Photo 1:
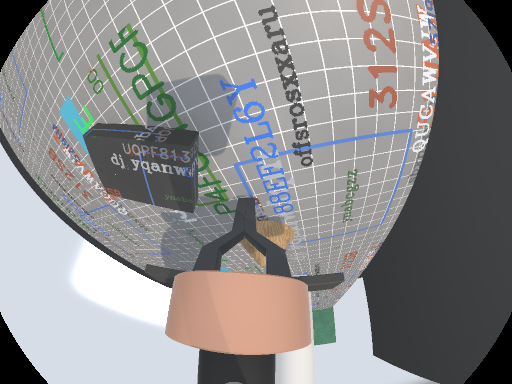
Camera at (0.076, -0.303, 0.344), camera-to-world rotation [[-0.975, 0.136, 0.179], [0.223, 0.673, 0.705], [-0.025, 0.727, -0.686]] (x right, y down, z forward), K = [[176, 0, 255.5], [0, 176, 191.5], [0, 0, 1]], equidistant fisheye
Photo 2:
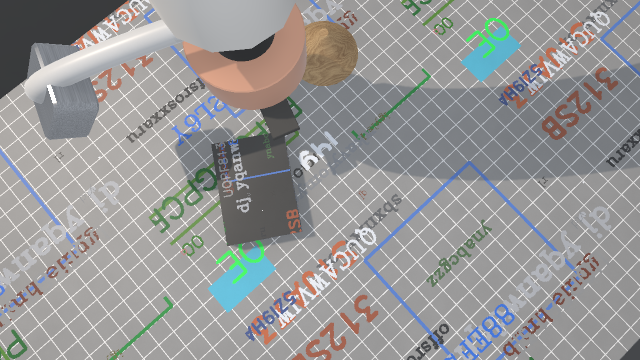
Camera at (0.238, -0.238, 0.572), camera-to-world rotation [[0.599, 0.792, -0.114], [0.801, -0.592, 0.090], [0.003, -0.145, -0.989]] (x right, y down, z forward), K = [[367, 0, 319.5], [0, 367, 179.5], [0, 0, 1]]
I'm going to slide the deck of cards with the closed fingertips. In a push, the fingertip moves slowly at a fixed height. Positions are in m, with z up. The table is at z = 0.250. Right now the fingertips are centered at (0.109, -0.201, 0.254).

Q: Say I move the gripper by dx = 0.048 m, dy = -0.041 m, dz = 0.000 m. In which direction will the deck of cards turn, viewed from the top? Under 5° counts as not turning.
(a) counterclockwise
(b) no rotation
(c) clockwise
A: b

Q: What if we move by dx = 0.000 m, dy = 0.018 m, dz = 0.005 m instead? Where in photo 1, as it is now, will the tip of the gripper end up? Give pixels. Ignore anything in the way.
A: (251, 220)

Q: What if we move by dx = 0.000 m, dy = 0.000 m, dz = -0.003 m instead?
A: (246, 199)
